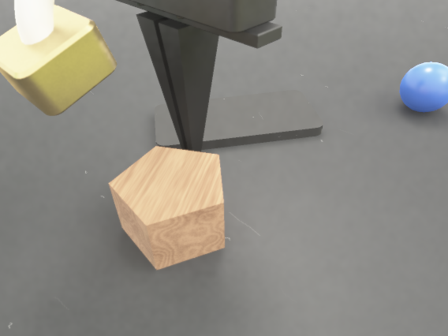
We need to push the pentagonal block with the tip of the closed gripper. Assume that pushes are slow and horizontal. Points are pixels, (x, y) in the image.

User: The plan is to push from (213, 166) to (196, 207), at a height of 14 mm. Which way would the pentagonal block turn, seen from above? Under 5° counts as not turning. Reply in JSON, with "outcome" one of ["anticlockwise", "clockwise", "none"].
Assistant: {"outcome": "clockwise"}

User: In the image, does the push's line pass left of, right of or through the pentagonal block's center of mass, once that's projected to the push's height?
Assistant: Right of it

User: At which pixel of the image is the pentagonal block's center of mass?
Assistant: (174, 203)

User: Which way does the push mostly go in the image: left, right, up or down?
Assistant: down
